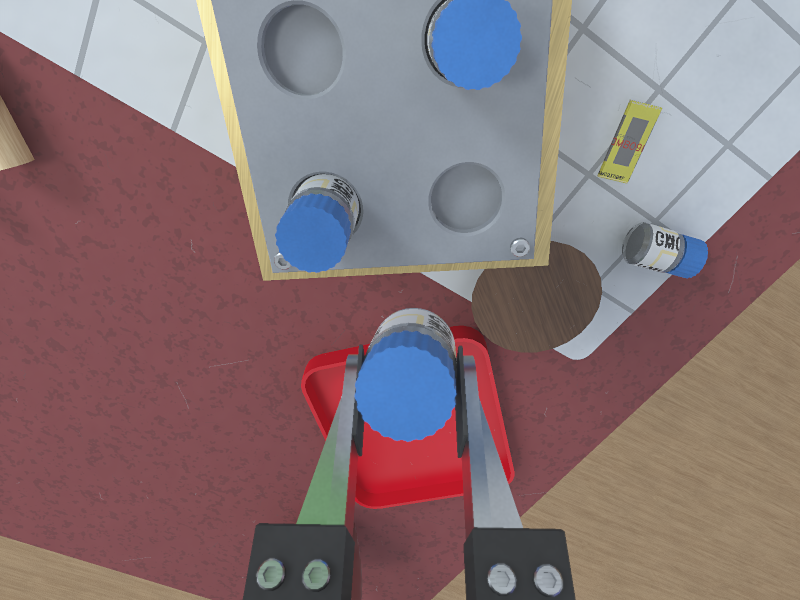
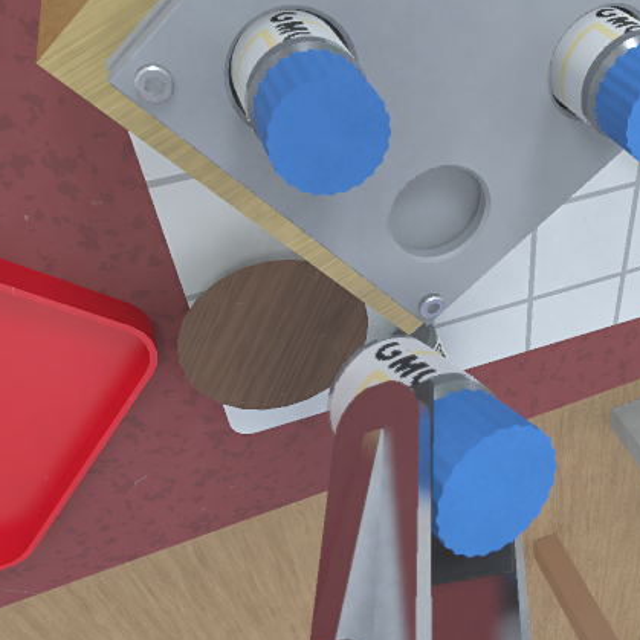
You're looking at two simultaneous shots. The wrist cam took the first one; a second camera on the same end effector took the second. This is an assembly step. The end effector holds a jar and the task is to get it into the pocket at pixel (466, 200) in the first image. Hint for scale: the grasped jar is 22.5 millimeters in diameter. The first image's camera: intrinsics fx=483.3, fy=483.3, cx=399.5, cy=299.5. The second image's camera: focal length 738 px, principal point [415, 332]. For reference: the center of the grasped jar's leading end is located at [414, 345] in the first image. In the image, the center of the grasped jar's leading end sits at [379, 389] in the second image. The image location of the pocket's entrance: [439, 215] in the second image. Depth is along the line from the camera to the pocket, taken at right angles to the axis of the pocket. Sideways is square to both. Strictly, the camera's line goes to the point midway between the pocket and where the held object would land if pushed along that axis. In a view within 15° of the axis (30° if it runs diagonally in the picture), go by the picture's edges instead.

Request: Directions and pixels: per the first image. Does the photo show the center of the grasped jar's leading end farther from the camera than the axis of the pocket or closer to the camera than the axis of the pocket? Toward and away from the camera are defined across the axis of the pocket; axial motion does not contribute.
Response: farther

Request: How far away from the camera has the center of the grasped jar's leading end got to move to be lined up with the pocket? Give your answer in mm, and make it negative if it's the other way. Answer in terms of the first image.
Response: -22.4

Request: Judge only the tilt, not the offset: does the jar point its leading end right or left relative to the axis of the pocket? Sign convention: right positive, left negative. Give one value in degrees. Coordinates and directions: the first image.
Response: 1

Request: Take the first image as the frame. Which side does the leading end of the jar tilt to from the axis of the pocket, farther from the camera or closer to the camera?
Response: farther

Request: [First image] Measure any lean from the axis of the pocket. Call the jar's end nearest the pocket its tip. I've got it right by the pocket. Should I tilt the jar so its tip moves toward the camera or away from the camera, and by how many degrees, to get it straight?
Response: Tip toward the camera, 19°

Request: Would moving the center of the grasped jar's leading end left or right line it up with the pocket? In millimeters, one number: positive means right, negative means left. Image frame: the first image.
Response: 21.4

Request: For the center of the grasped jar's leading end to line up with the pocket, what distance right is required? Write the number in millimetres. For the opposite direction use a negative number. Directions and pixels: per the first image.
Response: 21.4
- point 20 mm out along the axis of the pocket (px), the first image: [472, 221]
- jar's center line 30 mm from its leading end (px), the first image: [406, 385]
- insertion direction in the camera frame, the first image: [0.02, -0.50, 0.87]
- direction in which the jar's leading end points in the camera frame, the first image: [0.09, -0.20, 0.98]
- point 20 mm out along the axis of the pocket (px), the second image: [472, 261]
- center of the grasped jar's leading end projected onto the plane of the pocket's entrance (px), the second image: [312, 241]
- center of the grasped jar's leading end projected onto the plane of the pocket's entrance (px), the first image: [414, 266]
